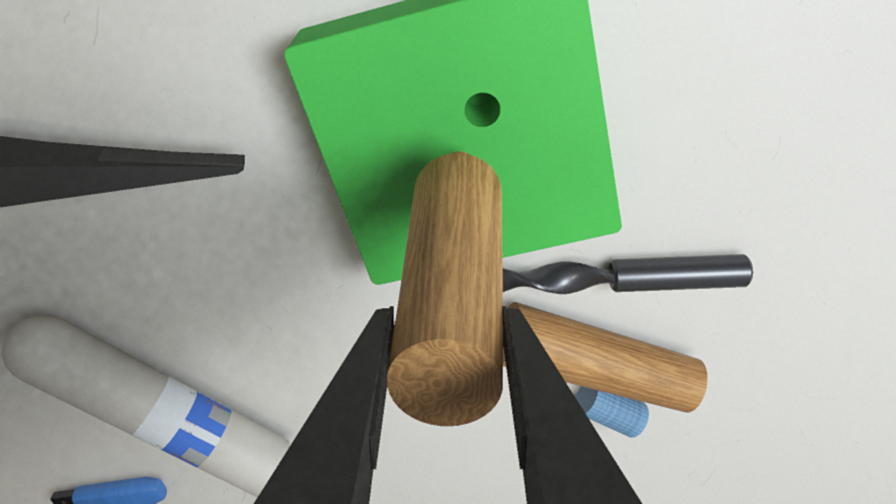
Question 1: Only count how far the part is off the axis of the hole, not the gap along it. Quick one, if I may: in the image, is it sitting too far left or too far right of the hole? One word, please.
left

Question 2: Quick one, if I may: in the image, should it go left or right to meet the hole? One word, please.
right

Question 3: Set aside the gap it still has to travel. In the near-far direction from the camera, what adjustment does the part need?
Move it nearer the camera.

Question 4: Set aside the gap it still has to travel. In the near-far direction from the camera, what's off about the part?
It's too far from the camera.

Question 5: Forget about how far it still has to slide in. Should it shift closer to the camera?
Yes

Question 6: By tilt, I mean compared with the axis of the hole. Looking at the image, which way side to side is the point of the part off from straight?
Right

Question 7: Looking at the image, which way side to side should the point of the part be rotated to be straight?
Left

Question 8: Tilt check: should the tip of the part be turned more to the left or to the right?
left
